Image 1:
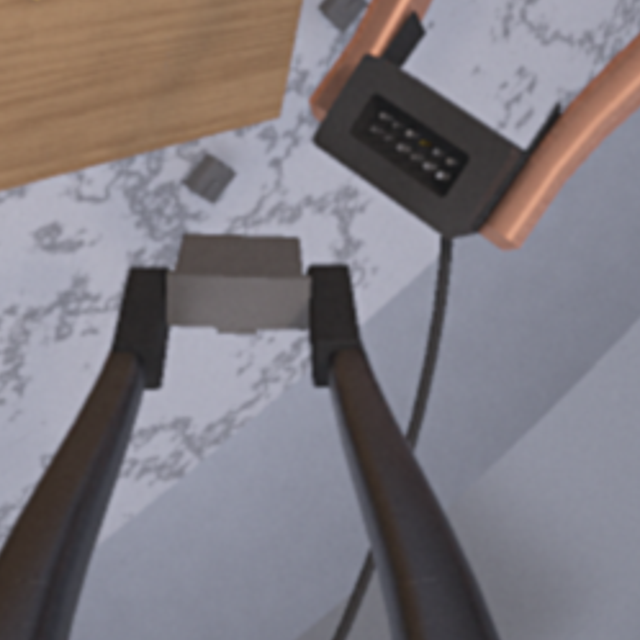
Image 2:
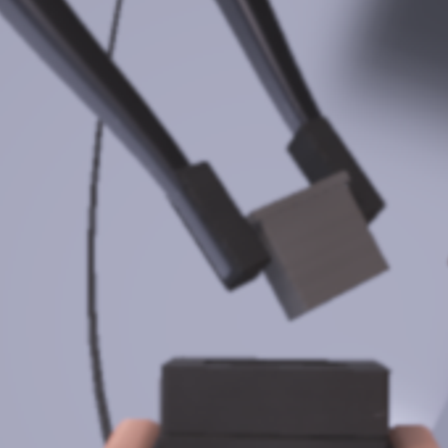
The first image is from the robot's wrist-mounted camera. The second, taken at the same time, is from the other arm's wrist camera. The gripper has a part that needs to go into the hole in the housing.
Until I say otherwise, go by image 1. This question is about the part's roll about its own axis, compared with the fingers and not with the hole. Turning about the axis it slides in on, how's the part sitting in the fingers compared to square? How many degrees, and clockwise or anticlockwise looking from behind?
3 degrees clockwise
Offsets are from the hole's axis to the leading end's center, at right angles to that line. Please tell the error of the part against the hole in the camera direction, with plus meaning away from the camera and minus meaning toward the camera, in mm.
+28.3 mm
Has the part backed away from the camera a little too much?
Yes
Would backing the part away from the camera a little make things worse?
Yes
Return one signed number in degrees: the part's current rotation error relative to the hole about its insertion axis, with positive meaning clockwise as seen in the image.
-29
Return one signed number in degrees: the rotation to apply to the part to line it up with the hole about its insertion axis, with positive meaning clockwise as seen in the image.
29
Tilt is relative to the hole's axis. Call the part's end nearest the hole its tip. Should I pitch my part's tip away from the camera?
No.
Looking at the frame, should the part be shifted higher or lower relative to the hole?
Higher
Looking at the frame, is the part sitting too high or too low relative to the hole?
Too low
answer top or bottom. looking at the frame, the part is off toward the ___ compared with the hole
bottom
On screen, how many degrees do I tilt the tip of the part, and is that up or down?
18°, down
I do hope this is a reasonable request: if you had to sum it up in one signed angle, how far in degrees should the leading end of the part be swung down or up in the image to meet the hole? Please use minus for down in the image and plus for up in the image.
-18°
